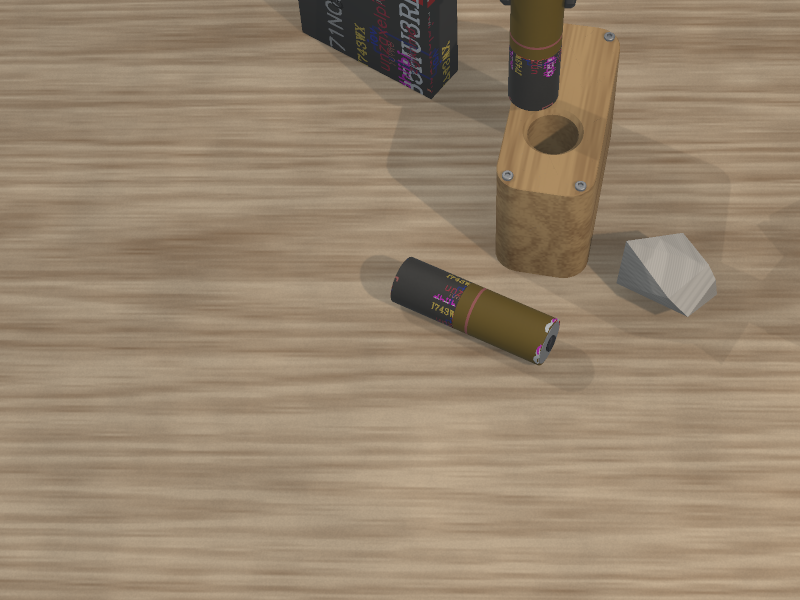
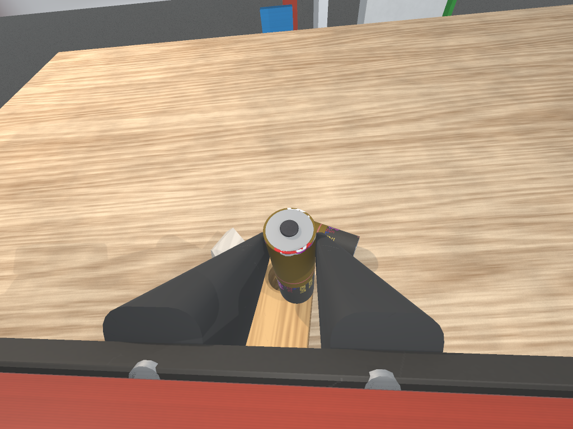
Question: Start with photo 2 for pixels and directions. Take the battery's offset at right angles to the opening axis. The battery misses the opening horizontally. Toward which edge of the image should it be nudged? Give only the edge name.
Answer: left
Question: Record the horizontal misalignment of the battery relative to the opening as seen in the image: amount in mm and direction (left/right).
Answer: 7.2 mm right
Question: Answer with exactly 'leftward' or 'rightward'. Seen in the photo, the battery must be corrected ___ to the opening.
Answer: leftward
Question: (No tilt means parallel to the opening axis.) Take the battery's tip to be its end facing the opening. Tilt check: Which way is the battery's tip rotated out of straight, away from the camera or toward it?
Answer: The tip is rotated 2° away from the camera.
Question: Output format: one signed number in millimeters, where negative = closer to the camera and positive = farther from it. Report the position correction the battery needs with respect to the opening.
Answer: 13.0
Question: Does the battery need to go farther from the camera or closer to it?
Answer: Farther from the camera, by 13.0 mm.
